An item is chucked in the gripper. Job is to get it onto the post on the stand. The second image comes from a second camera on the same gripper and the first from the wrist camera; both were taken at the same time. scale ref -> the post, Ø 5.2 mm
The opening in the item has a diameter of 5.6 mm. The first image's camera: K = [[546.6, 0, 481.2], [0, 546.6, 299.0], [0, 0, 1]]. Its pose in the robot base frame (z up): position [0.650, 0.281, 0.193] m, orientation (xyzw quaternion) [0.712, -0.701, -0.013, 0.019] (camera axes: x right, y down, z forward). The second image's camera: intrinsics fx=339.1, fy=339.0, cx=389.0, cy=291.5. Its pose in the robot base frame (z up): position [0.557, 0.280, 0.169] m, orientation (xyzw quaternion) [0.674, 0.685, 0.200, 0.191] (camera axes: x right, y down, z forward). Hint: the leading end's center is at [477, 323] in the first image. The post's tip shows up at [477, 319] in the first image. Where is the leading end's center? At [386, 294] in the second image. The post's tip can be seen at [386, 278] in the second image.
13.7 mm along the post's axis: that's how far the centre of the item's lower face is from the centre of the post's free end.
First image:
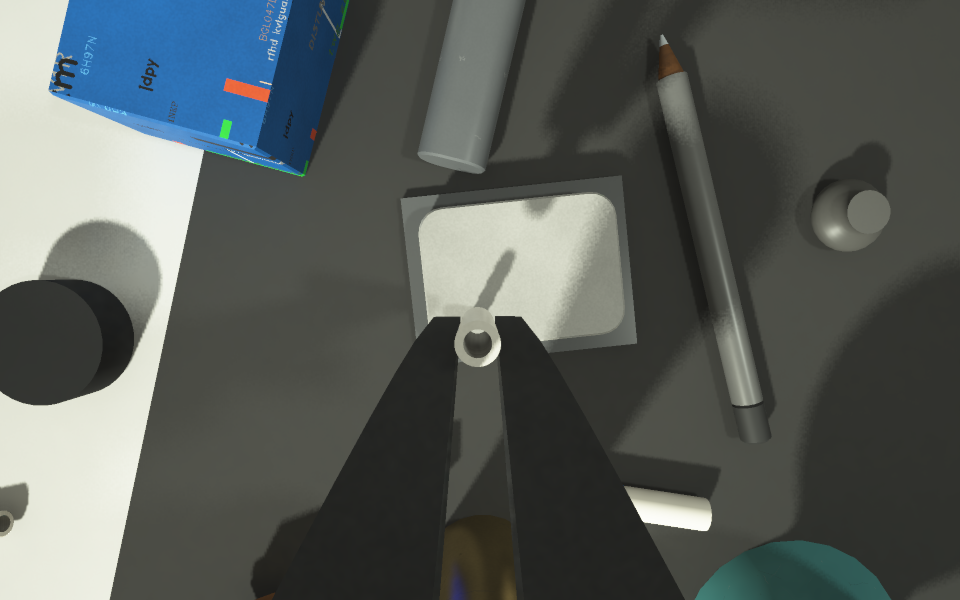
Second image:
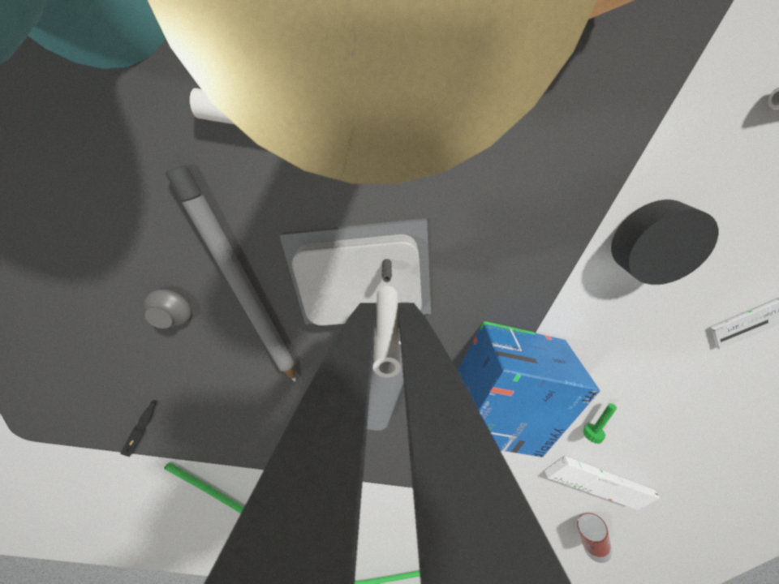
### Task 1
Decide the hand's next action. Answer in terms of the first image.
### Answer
It's lined up and straight, so guide it straight on.
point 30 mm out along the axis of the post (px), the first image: [477, 329]
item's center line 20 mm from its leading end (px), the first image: [477, 330]
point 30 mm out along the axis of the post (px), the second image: [386, 316]
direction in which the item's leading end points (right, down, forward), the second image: [-0.01, -0.53, 0.85]
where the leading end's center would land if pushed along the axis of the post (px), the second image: [386, 278]
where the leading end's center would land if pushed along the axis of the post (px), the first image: [477, 319]
